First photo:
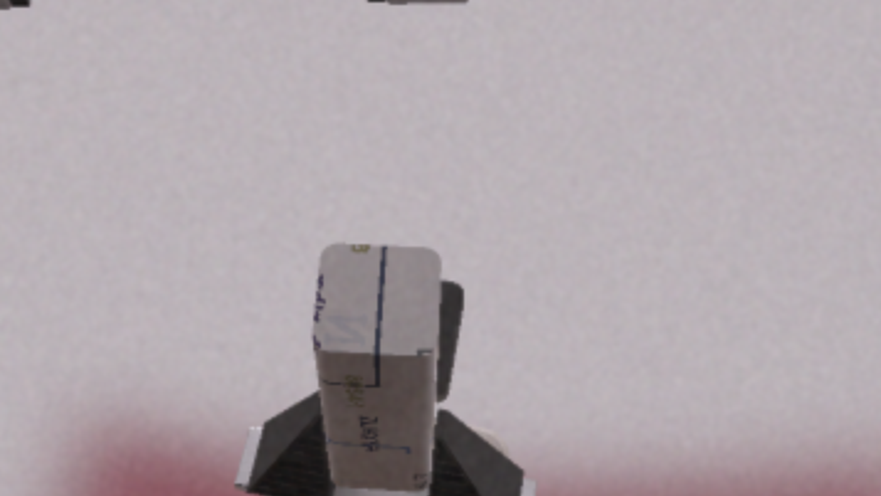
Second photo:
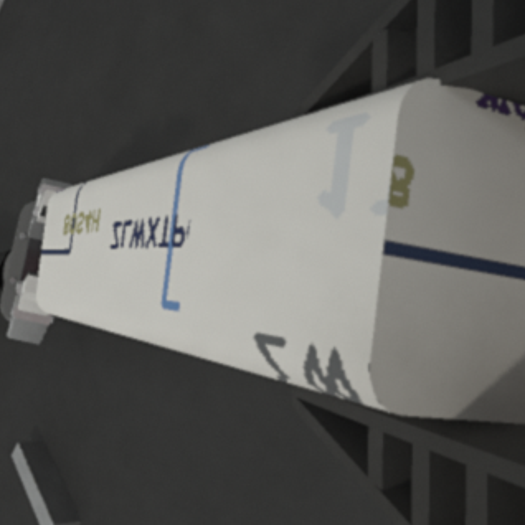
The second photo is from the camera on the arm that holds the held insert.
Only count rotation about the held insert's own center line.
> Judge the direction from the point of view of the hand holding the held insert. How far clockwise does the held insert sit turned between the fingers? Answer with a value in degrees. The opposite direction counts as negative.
7
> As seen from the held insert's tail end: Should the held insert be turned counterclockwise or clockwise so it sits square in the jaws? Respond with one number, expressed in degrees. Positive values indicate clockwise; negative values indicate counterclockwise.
-7
